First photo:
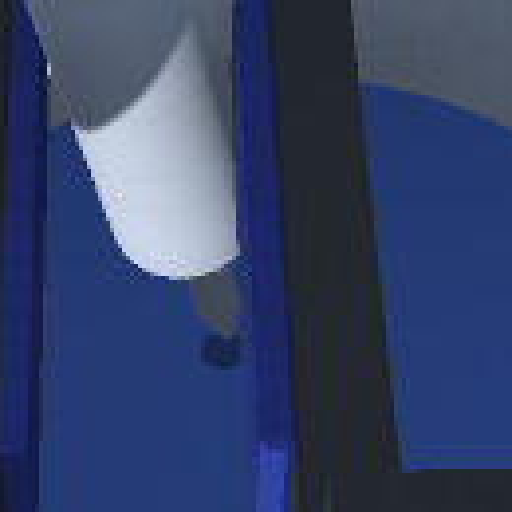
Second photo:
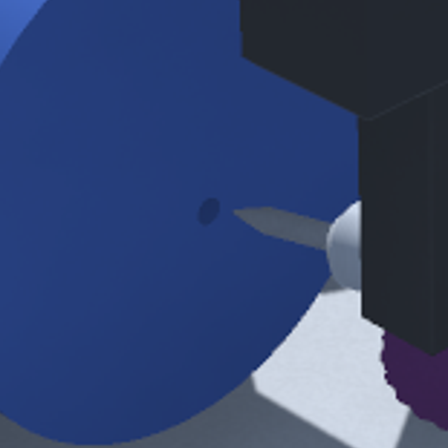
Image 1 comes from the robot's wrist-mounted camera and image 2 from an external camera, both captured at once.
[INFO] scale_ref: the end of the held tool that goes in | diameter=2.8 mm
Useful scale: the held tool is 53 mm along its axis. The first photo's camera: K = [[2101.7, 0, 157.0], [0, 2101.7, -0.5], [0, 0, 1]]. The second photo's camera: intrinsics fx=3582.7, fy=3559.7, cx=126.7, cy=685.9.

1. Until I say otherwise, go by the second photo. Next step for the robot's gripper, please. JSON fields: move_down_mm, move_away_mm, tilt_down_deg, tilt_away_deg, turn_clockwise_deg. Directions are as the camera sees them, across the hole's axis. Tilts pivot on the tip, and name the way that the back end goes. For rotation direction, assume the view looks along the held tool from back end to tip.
{"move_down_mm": 1.2, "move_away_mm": 1.3, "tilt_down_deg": 11, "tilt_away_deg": -4, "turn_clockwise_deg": 0}
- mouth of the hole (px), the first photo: (223, 350)
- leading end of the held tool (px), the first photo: (228, 336)
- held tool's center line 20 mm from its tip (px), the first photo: (175, 175)
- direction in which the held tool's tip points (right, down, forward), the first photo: [0.18, 0.60, 0.78]
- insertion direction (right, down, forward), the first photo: [0.00, 0.68, 0.73]
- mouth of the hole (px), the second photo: (208, 211)
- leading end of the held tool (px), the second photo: (234, 211)
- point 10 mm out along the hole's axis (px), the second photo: (272, 245)
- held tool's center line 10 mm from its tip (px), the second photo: (309, 231)
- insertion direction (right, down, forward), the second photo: [-0.64, -0.44, 0.62]
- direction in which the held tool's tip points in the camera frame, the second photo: [-0.76, -0.29, 0.58]
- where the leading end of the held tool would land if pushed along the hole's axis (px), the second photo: (207, 197)
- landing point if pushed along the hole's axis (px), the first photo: (226, 372)
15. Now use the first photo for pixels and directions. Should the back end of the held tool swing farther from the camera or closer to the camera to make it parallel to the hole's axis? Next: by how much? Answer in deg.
6° farther
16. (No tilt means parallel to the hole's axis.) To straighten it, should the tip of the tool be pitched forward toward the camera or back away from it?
The tip should be pitched forward toward the camera.
